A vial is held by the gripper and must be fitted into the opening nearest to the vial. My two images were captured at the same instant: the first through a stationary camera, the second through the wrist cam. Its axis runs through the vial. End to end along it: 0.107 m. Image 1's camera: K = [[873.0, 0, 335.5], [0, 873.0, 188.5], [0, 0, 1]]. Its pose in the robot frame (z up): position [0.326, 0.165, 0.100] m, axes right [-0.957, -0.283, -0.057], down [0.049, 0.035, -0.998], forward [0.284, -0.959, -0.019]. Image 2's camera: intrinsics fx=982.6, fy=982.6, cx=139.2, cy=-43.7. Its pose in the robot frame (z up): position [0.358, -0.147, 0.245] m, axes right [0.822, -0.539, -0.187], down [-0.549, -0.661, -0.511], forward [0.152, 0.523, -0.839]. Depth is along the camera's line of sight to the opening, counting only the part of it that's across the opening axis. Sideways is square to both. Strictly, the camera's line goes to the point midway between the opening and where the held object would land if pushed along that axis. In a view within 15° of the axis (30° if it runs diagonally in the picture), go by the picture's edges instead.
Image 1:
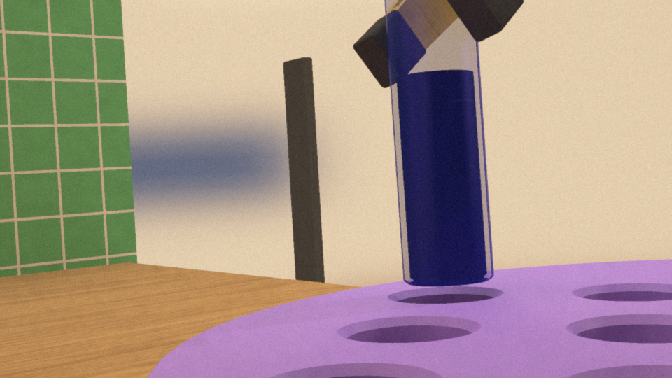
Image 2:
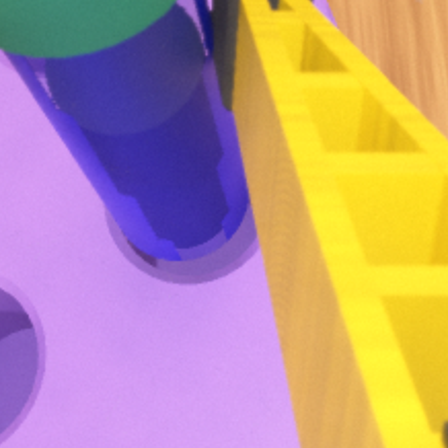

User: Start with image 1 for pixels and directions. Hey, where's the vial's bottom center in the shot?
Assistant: [448, 281]
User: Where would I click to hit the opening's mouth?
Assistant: [445, 294]
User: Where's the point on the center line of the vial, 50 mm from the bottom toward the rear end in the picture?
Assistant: [436, 107]
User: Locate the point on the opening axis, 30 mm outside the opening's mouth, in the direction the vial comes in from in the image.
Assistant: [439, 190]
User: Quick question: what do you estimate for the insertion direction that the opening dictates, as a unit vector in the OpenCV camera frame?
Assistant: [0.06, 1.00, 0.02]
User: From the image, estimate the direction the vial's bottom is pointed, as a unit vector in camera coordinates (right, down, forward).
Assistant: [0.07, 1.00, 0.00]
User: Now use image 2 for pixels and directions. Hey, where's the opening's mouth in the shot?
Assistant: [189, 194]
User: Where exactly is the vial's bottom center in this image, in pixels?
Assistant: [180, 192]
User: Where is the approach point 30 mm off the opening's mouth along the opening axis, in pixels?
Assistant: [162, 138]
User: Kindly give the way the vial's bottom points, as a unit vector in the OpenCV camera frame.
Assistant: [0.17, 0.51, 0.84]
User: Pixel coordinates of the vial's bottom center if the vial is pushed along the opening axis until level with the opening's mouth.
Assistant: [183, 198]
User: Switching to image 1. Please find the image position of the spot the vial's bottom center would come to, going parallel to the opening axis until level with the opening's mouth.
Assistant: [449, 294]
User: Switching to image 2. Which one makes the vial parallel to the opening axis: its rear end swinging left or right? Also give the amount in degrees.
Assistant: left, 1°
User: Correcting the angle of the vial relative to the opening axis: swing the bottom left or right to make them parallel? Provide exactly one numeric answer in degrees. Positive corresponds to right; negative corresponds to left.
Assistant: +1
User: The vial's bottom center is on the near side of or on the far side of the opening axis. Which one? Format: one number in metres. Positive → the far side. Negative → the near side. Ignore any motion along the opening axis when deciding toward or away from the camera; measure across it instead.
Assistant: -0.0001
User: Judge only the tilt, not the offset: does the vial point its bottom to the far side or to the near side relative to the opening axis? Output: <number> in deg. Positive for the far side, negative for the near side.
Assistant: +1
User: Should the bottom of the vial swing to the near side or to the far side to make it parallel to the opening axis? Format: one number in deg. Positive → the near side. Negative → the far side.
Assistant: +1
